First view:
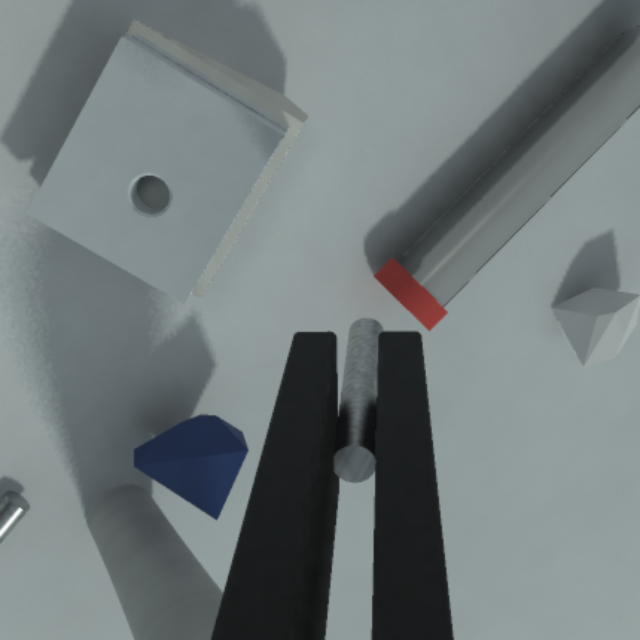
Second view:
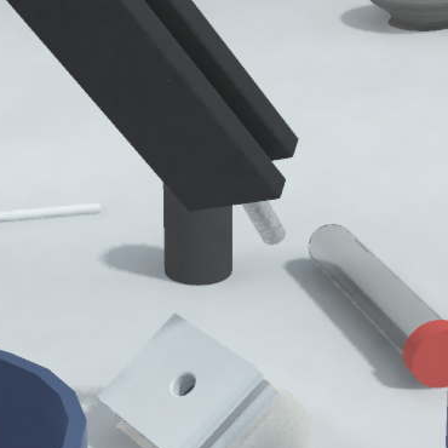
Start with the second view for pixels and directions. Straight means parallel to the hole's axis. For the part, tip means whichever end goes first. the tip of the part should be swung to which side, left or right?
right
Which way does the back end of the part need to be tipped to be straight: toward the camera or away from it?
The back end needs to be tipped away from the camera.
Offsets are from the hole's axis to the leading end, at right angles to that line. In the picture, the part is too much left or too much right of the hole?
Too much right
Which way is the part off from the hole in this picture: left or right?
right
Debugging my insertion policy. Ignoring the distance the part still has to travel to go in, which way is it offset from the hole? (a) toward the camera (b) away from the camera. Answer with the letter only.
b
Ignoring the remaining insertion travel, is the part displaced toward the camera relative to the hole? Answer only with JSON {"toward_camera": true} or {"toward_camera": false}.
{"toward_camera": false}
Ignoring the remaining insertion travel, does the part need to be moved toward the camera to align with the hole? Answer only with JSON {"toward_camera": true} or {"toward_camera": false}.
{"toward_camera": true}
